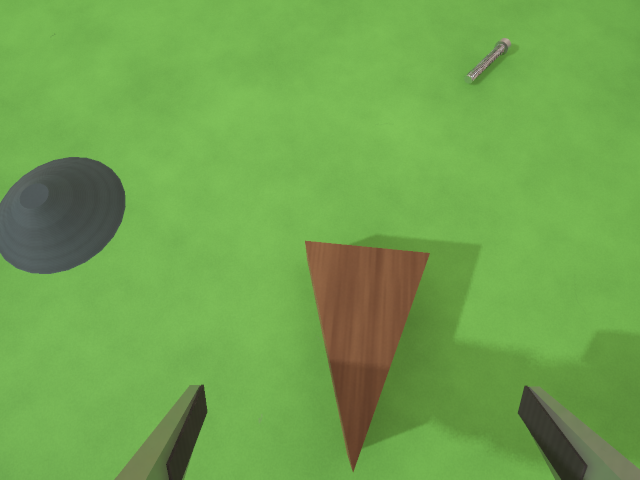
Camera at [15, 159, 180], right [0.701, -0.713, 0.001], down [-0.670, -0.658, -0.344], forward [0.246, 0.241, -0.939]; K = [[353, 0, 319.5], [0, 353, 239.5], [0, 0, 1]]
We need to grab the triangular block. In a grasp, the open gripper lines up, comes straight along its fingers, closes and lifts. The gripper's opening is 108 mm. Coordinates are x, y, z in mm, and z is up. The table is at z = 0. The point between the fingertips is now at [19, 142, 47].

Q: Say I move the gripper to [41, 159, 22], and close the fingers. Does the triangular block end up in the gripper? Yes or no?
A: Yes
